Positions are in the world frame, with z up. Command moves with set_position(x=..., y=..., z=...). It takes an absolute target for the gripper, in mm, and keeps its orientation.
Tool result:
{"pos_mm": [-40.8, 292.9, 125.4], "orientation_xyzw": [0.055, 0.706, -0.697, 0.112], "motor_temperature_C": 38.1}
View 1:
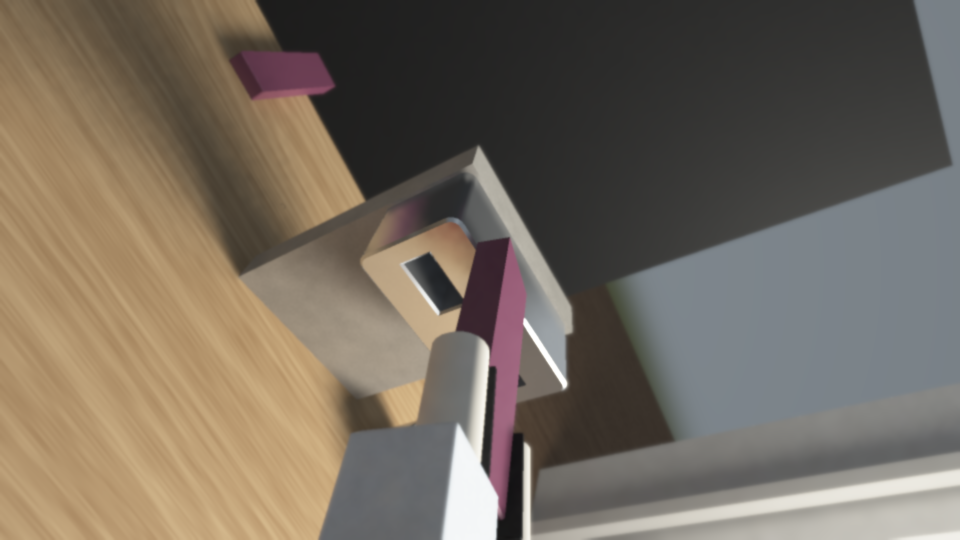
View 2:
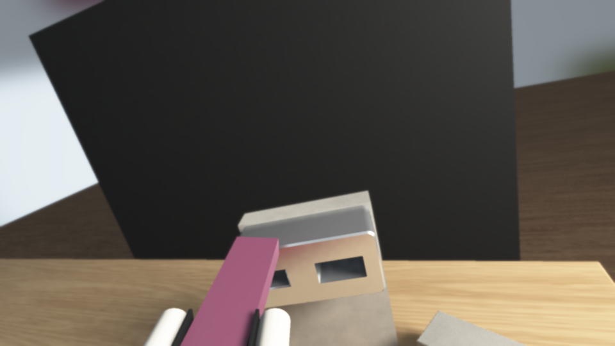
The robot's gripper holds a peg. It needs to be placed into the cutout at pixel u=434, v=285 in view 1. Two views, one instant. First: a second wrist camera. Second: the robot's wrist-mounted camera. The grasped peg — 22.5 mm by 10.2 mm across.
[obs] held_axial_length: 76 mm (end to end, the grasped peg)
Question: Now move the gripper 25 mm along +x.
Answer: set_position(x=-15.8, y=292.9, z=125.4)
